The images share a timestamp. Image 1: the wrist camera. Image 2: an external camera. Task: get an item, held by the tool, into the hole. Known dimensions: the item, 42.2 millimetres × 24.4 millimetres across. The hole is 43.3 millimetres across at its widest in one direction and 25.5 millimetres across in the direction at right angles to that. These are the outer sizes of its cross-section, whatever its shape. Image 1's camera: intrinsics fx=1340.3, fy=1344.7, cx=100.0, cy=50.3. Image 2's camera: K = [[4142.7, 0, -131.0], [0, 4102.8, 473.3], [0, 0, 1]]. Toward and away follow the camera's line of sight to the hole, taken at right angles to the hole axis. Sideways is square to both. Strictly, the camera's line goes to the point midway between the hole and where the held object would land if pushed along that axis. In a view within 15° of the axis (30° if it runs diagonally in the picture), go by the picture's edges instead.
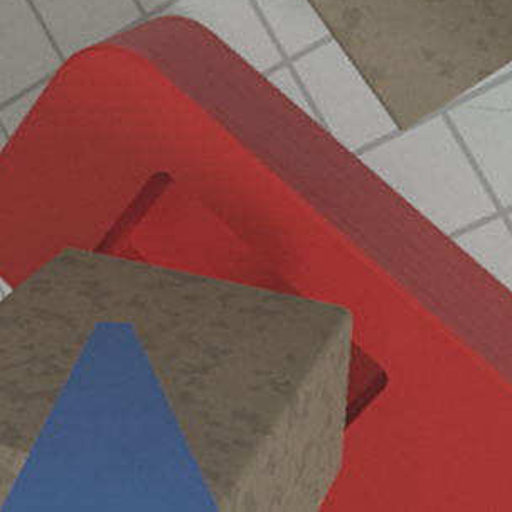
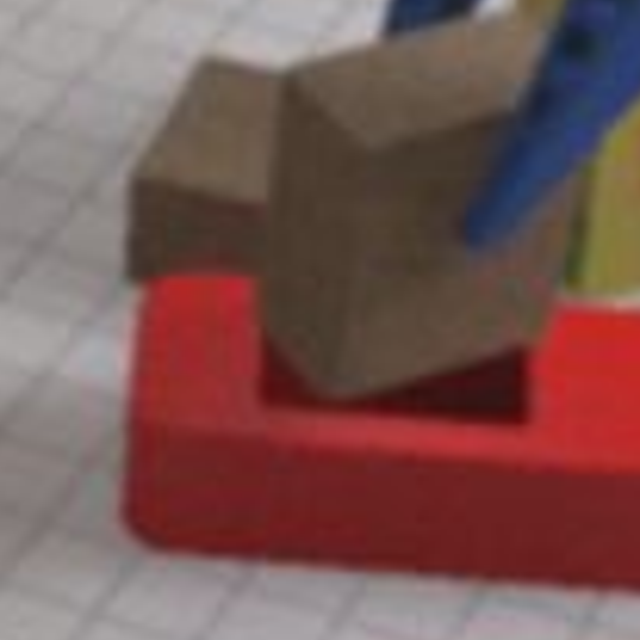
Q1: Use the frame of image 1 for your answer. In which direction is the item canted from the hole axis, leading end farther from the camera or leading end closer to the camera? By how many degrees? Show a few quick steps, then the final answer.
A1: Leading end at [197, 355]
10 mm back along its center line: [169, 388]
If it were straight, that would be at [168, 385]
The difference has a component of 1.6 px farther from the camera
At about 6.36 px/mm, that's 1.6 / 6.36 = 0.3 mm
Its back end leans asin(0.3 / 10) = 2° that way, so its leading end points closer to the camera
So: 2 degrees closer
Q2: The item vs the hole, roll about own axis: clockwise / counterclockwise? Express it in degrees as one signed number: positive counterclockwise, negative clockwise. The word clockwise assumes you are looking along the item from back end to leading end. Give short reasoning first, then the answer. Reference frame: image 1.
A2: Across its leading end, its midline runs from [63, 323] to [344, 391]
Matched to the hole, that would run from [86, 254] to [313, 460]
So it's rolled about 34° counterclockwise
So: 34
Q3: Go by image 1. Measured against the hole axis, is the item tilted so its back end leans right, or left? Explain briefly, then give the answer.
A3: Leading end at [197, 355]
10 mm back along its center line: [169, 388]
If it were straight, that would be at [168, 385]
The difference has a component of 2.8 px right
At about 7.81 px/mm, that's 2.8 / 7.81 = 0.4 mm
Its back end leans asin(0.4 / 10) = 2° that way, so its leading end points left
So: right
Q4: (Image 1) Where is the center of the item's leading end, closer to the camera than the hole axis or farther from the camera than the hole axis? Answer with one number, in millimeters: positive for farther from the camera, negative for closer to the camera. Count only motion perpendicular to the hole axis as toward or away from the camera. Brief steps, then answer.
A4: Image 1: leading end at [197, 355], hole at [222, 328]
Image 2: leading end at [400, 327], hole at [395, 370]
Let g be the gap along the axis, d the offset away from image 1's camera, and s the offset to the right in image 1
s ≈ 0.1 mm
In image 1 it looks 5.0 mm out along the axis: 0.52 g + 0.86 d = 5.0
In image 2 it looks 6.9 mm out along the axis: 0.8 g - 0.6 d = 6.9
Solving: g = 8.9 mm, d = 0.4 mm
So: 0.4
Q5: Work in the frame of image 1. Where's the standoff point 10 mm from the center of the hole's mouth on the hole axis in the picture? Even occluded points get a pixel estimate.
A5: [195, 356]
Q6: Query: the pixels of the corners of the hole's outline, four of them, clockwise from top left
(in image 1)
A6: [159, 165], [394, 379], [284, 491], [67, 283]
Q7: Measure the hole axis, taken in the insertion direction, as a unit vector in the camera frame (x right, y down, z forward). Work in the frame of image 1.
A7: [0.44, -0.19, 0.88]
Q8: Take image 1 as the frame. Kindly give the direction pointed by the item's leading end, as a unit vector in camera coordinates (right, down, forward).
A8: [0.43, -0.24, 0.87]
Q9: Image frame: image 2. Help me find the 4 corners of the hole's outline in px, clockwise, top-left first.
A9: [264, 313], [531, 334], [531, 429], [256, 407]
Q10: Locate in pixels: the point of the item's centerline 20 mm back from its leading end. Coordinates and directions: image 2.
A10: [416, 228]
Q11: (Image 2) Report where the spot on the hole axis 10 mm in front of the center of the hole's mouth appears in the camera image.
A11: [400, 320]
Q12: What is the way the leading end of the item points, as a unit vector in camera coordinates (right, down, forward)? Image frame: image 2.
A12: [-0.04, 0.76, 0.65]
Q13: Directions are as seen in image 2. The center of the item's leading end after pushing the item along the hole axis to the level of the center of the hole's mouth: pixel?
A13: [395, 372]
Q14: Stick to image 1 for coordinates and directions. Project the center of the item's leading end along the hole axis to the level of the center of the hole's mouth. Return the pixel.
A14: [221, 331]
